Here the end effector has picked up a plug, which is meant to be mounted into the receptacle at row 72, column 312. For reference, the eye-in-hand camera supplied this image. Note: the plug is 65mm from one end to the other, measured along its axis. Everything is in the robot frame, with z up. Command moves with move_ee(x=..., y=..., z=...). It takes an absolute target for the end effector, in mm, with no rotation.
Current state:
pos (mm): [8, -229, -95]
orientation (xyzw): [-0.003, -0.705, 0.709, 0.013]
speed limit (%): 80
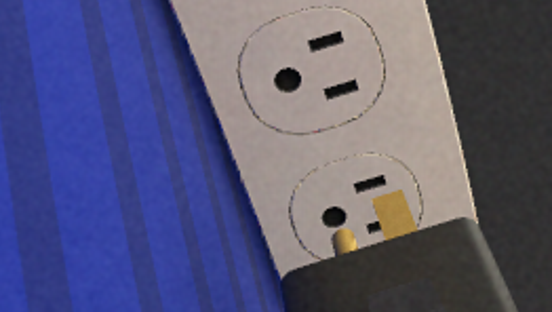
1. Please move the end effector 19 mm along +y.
move_ee(x=8, y=-210, z=-95)
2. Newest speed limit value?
80%
